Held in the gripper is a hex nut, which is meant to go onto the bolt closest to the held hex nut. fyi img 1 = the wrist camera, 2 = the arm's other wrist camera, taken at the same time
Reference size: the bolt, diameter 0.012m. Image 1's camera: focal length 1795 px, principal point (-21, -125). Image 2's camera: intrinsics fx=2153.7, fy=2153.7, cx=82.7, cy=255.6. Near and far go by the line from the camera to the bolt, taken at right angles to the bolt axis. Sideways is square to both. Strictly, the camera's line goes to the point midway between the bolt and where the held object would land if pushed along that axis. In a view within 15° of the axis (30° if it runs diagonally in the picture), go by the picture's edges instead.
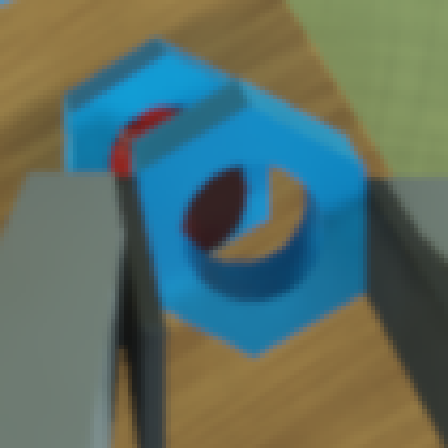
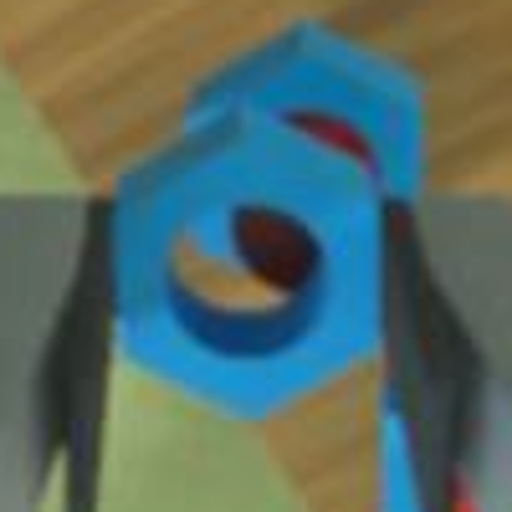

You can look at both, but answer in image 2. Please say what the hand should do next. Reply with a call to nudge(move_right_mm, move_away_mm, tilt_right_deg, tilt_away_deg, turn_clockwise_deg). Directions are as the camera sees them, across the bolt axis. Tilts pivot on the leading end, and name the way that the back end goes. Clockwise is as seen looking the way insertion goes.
nudge(4.7, -0.4, -3, 3, 0)

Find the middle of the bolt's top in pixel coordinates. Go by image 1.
(186, 197)

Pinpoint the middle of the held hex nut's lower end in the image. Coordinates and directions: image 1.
(238, 196)

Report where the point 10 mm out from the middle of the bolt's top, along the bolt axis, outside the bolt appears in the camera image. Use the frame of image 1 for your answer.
(202, 227)

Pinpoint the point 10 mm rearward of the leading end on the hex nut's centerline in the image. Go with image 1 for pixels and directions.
(252, 232)

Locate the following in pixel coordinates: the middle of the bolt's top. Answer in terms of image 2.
(305, 231)

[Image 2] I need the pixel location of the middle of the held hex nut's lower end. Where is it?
(244, 237)

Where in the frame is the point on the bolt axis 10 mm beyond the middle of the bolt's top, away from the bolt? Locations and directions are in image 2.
(304, 280)

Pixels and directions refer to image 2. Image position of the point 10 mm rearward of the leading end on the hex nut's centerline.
(247, 281)

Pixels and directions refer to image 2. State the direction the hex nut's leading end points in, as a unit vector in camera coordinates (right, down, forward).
[0.05, -0.33, 0.94]

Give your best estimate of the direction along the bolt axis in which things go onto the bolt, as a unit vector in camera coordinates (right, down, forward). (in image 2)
[0.10, -0.38, 0.92]

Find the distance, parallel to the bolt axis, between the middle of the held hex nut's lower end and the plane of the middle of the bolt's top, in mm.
1 mm

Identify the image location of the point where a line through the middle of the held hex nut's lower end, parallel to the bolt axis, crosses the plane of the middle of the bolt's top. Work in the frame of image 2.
(245, 233)

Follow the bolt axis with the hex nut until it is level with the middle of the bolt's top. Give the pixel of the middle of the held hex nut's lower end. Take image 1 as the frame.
(237, 194)

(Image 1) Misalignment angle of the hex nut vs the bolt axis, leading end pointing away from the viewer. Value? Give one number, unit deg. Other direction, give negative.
-1
